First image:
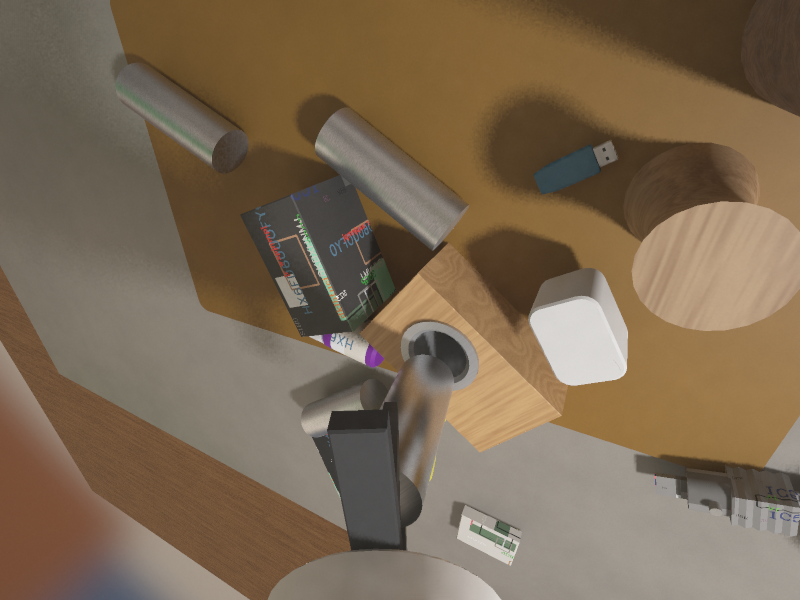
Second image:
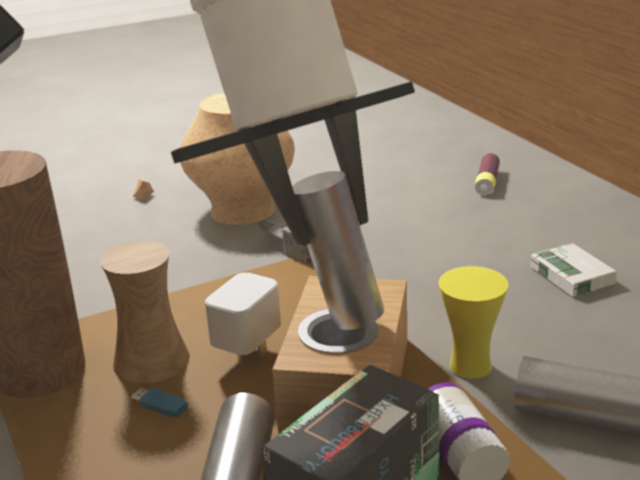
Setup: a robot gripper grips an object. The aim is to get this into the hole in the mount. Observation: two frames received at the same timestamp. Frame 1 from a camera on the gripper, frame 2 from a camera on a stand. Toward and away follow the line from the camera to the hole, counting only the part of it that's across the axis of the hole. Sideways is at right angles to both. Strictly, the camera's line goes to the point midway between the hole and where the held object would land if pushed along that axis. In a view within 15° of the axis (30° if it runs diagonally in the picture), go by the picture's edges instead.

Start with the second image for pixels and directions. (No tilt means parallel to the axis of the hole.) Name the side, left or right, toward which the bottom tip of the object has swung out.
right
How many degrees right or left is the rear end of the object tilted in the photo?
14° left.
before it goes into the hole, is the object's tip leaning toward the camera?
yes
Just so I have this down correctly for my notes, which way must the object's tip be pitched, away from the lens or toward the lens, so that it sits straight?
Away
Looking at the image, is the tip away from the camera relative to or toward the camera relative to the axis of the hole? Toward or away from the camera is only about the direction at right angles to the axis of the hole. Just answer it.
Away
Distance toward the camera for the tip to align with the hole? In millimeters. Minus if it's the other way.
+2
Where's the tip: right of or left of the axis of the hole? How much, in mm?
Right, 10 mm
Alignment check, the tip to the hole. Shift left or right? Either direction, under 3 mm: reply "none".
Left
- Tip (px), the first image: (426, 379)
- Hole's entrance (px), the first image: (437, 357)
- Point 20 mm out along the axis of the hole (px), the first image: (420, 383)
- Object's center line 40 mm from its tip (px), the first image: (405, 432)
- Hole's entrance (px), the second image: (338, 329)
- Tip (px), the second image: (358, 315)
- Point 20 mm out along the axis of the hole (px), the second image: (336, 294)
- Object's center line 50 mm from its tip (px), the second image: (330, 224)
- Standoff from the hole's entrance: 6 mm
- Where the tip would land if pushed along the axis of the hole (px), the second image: (358, 326)
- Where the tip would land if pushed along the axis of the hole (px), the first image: (431, 371)
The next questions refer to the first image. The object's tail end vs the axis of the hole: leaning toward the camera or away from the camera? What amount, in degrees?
Toward, 13 deg
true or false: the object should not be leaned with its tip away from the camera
true
